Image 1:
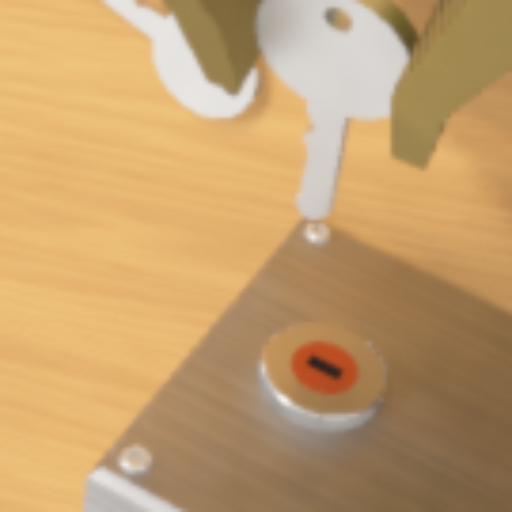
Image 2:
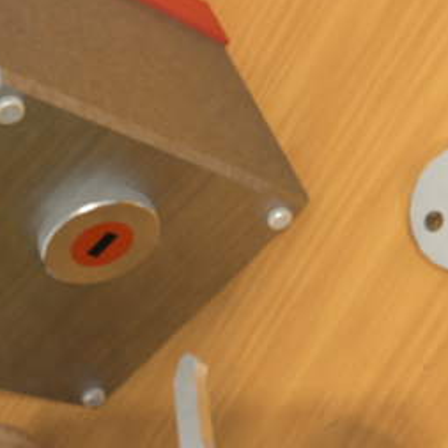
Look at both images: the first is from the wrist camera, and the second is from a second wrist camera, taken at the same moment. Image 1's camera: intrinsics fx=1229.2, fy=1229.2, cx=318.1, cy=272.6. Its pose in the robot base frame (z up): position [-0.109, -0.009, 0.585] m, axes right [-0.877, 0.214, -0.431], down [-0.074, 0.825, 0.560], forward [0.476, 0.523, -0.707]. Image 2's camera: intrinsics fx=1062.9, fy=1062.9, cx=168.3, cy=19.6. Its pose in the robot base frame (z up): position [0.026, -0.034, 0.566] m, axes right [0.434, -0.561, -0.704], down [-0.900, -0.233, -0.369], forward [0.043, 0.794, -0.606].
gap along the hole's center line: 32.0 mm
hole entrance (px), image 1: (324, 367)
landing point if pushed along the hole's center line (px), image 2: (131, 210)
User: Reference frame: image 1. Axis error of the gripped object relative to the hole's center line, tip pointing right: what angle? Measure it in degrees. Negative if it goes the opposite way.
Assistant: 2
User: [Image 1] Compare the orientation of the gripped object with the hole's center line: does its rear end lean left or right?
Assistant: left
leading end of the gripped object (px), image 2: (189, 359)
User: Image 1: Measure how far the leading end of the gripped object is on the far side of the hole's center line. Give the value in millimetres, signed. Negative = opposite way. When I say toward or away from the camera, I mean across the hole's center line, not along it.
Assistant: 1.9
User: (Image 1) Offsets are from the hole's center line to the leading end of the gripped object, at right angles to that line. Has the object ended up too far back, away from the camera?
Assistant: Yes
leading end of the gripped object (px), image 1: (311, 212)
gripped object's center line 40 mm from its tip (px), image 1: (338, 47)
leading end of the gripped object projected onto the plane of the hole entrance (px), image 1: (277, 346)
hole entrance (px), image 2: (102, 244)
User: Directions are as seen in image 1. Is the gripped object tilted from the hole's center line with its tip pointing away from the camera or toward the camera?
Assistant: away
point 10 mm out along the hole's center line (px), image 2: (117, 287)
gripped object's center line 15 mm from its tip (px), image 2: (199, 438)
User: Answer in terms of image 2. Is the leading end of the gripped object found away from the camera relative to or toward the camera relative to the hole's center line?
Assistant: toward
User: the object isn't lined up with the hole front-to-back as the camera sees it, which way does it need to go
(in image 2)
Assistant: back, away from the camera
